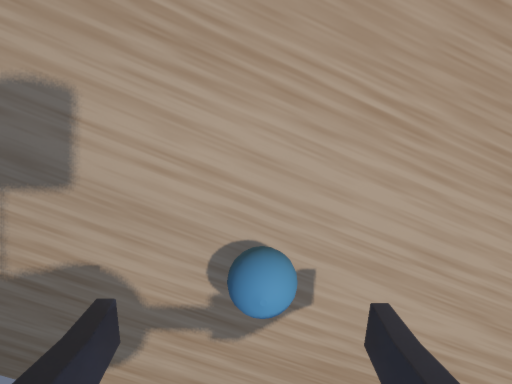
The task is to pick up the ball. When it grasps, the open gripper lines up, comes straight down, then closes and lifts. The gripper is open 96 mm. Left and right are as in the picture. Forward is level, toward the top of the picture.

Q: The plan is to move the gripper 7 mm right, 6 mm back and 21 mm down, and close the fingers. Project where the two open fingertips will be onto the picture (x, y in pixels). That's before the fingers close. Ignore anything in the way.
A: (153, 301) and (367, 305)

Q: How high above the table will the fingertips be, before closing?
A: 17 mm

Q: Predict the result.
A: It's held firmly, and lifts cleanly.

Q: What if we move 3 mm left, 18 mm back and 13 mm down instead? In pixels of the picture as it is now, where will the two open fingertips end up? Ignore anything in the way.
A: (126, 335) and (345, 338)

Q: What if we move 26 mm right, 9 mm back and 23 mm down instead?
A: (195, 304) and (403, 307)

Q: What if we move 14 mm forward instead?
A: (113, 290) and (370, 294)

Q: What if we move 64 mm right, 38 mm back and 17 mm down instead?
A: (280, 364) and (482, 366)

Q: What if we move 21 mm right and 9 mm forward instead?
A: (172, 301) and (424, 305)
